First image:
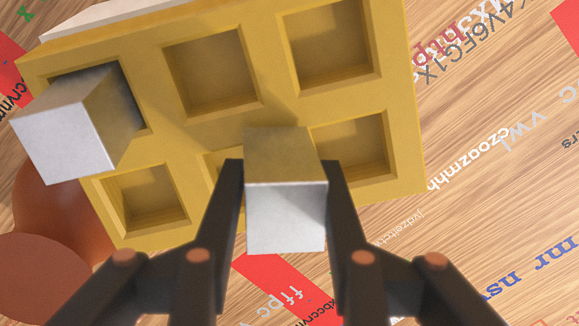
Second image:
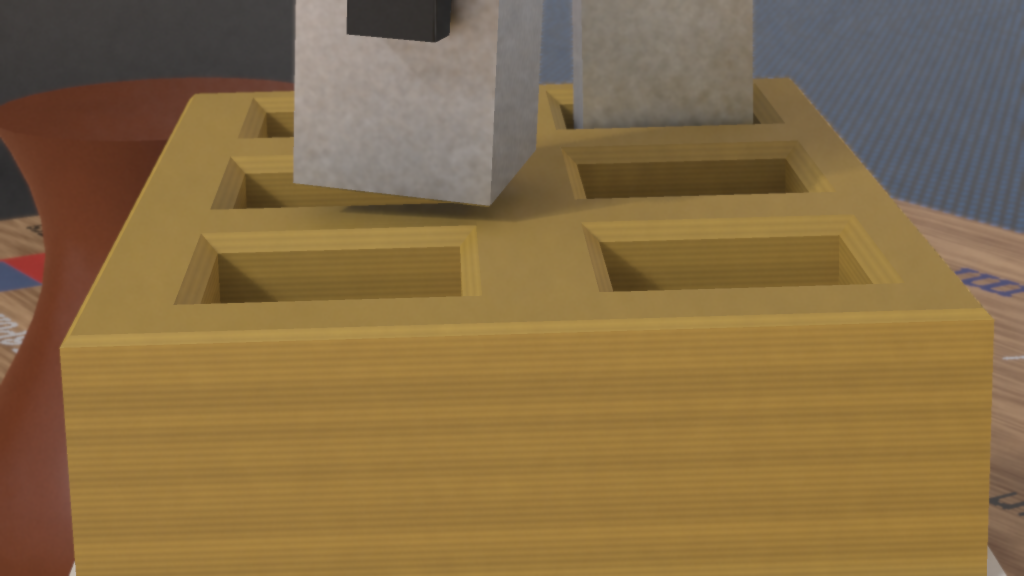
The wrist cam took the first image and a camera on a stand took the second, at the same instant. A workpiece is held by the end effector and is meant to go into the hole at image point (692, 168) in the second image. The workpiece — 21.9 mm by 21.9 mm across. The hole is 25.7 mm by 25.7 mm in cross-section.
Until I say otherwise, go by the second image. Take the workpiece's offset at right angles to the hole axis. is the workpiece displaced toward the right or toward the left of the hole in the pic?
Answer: toward the left

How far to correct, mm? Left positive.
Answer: -31 mm

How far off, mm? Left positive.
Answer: 31 mm

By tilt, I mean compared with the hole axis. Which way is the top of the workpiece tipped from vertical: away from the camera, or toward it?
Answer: toward

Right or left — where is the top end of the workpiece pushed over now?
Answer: It is pushed over to the right.

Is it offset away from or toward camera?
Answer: Toward
